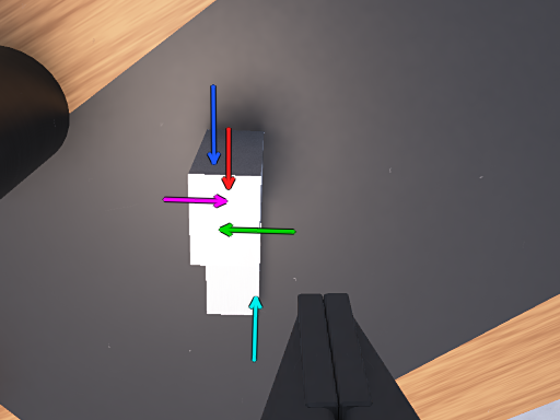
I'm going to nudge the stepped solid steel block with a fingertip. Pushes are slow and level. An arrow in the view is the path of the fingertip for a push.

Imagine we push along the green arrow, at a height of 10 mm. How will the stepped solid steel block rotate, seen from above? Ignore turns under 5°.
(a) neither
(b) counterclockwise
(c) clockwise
c
